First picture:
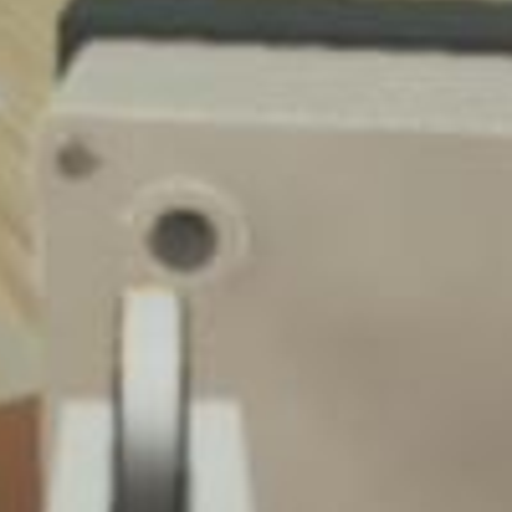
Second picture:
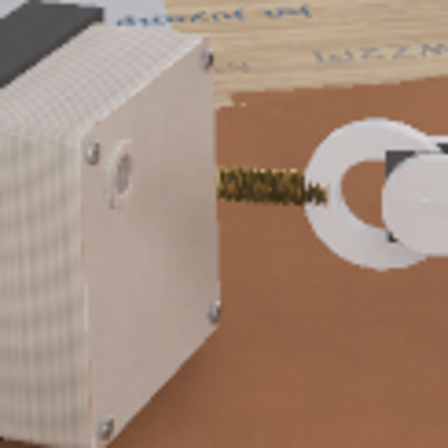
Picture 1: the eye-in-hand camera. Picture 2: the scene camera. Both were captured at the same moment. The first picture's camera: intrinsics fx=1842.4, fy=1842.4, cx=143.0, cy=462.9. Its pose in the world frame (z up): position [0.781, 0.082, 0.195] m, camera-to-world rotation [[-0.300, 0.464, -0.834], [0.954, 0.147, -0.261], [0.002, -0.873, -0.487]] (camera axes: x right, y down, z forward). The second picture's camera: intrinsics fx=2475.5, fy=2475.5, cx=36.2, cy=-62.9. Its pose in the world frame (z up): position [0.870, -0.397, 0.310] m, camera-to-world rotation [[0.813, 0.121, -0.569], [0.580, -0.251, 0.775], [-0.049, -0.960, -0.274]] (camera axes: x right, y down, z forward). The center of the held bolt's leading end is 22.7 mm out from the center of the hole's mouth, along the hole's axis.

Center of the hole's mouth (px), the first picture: (183, 243)
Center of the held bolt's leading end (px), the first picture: (151, 310)
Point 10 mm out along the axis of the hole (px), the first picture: (172, 276)
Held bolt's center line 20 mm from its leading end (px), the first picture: (150, 391)
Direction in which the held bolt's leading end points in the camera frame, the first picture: [0.01, -0.48, 0.88]
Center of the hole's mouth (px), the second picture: (125, 175)
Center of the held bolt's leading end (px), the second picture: (219, 183)
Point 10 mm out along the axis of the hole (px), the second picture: (166, 180)
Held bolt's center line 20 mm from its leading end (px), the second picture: (310, 189)
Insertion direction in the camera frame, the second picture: [-0.90, -0.08, 0.44]
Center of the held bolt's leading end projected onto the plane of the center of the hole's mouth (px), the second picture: (123, 170)
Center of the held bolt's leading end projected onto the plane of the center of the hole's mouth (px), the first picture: (176, 233)
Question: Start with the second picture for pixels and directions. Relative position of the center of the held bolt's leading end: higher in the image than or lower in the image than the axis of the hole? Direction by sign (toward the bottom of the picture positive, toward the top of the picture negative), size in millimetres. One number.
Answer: -0.9
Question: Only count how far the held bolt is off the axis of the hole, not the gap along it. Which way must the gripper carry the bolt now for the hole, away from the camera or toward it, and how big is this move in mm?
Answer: Away from the camera, 1.2 mm.
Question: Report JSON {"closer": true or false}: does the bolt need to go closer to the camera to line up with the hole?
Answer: {"closer": false}
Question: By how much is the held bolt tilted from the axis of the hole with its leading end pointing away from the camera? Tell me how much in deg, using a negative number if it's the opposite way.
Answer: -7
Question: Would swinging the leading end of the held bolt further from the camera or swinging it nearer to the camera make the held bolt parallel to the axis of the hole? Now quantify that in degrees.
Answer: 7 degrees further
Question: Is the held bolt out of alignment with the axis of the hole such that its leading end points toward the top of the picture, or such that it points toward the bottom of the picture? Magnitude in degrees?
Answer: 3 degrees down
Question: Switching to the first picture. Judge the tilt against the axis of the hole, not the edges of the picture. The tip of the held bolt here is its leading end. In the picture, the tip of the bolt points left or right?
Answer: left
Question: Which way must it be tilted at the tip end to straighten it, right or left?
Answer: right
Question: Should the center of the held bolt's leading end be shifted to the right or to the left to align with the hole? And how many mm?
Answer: 1.1 mm right
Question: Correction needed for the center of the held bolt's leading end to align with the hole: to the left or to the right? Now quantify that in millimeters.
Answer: 1.1 mm right
